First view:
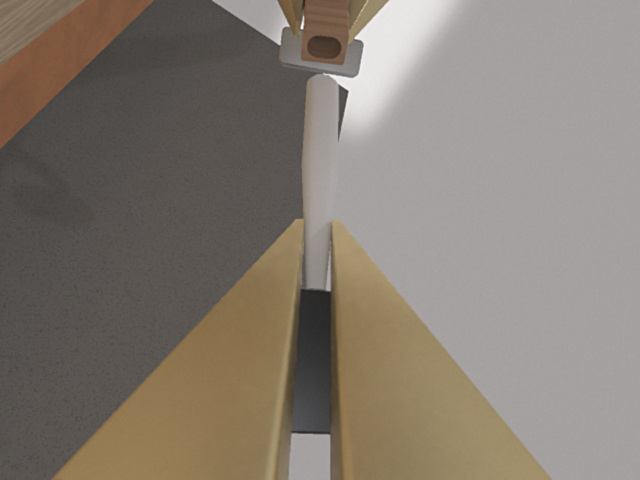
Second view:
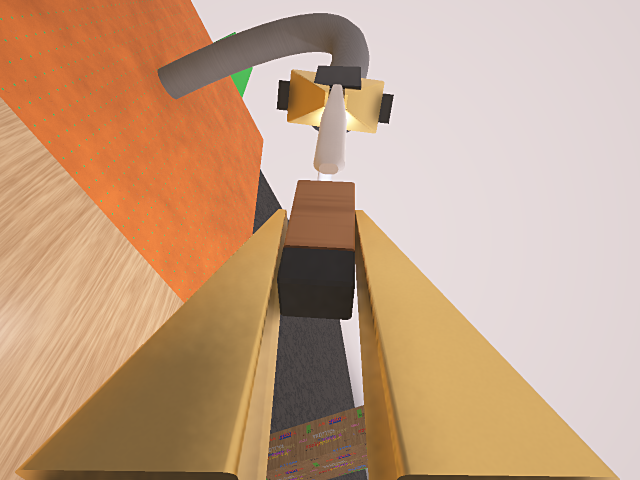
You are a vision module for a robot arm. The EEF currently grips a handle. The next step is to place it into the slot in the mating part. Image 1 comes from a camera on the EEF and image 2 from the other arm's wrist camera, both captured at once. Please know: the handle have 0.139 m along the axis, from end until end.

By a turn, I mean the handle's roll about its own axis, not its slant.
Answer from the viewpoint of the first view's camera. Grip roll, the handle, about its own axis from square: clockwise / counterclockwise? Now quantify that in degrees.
5° clockwise
